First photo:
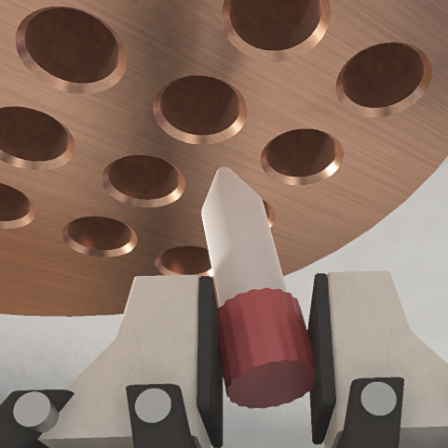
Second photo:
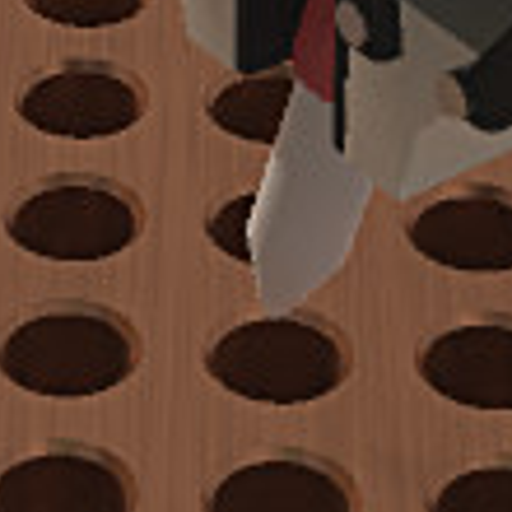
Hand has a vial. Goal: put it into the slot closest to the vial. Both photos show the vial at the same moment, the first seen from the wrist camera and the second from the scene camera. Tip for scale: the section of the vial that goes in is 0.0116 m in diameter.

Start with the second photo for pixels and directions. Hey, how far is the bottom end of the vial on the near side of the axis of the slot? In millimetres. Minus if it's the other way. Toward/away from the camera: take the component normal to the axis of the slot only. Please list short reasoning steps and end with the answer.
The second photo: tip at [273, 309], slot at [277, 353]
The first photo: tip at [223, 172], slot at [200, 112]
Let g be the gap along the axis, d the offset away from the second photo's camera, and s the offset to the right in the second photo
s ≈ -0.9 mm
In the second photo it looks 4.9 mm out along the axis: 0.76 g + 0.65 d = 4.9
In the first photo it looks 10.9 mm out along the axis: 0.71 g - 0.4 d - 0.58 s = 10.9
Solving: g = 11.4 mm, d = -5.8 mm
Answer: +5.8
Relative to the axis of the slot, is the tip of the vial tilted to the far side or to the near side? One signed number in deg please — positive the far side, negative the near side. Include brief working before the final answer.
If it were straight, the vial would be seen about 50° from end-on
It's seen about 50° from end-on
Its back end leans 50 - 50 = 0°
Answer: 0
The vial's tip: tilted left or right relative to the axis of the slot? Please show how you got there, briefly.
Tip at [273, 309]
20 mm back along its center line: [320, 176]
If it were straight, that would be at [284, 169]
The difference has a component of 36.2 px right
At about 9.19 px/mm, that's 36.2 / 9.19 = 3.9 mm
Its back end leans asin(3.9 / 20) = 11° that way, so its tip points left
Answer: Left
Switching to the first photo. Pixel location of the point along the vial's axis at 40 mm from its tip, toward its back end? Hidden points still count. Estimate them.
[263, 343]
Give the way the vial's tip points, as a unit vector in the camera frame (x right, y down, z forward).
[-0.21, -0.82, 0.54]
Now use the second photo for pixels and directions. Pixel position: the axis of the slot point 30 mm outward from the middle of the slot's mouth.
[293, 149]
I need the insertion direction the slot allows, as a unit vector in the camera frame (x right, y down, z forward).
[0.01, 0.72, 0.70]
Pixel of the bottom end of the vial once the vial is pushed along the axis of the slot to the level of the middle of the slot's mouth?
[268, 384]
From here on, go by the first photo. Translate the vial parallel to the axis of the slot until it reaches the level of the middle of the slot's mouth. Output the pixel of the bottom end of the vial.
[222, 127]
